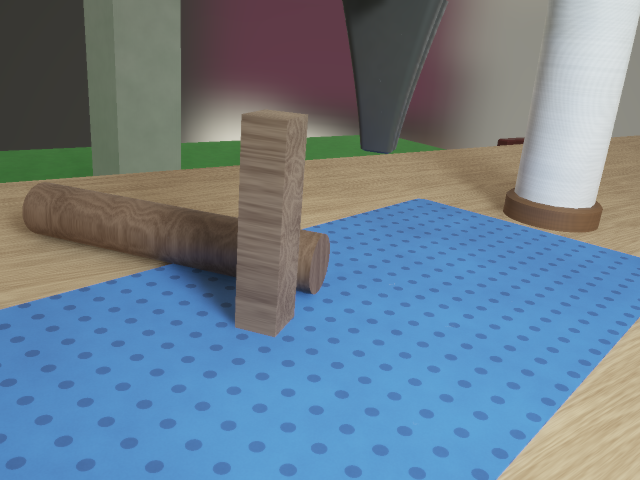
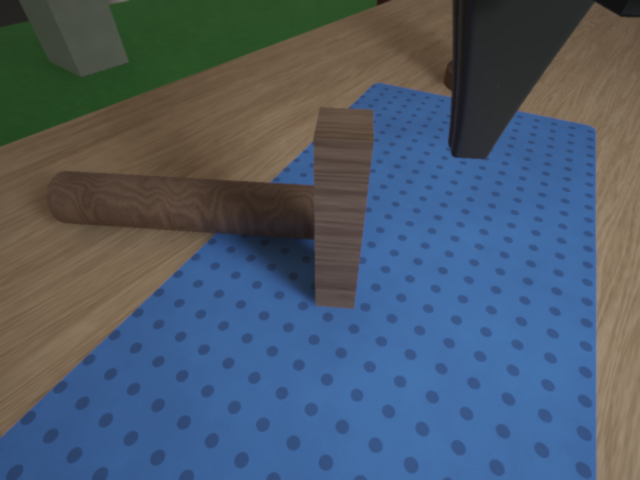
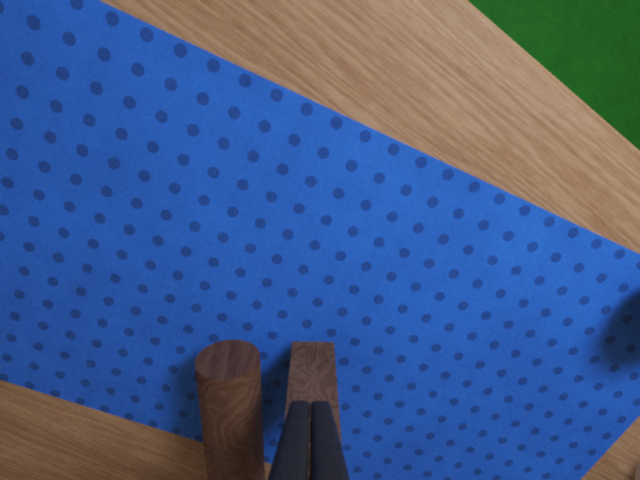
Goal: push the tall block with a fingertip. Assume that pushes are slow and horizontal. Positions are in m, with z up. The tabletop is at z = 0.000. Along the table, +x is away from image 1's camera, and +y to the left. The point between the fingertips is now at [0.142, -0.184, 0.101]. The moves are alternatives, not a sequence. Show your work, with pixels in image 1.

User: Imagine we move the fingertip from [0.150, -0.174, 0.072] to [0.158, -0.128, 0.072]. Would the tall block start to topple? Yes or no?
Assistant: Center of mass: [270, 224]
Path: [348, 205] to [258, 194]
The push is 0.072 m up, and the edge of the base is 0.012 m past the center of mass.
Tipping takes table friction over about 0.2, and most tables have more.
Answer: Yes

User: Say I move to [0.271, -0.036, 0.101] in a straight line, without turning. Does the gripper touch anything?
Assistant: Path of the gripper's tip: [378, 150] to [141, 98]
Height above the table: 0.101 m to 0.101 m
After 0.034 m, a finger hits the tall block at [306, 115].
Answer: Yes

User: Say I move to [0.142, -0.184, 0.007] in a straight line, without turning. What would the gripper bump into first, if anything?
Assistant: Path of the gripper's tip: [378, 150] to [357, 330]
Height above the table: 0.101 m to 0.007 m
Nothing is in the way.
Answer: Nothing

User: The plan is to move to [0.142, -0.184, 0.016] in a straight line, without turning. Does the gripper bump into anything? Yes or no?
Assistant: Path of the gripper's tip: [378, 150] to [359, 316]
Height above the table: 0.101 m to 0.016 m
Nothing is in the way.
Answer: No
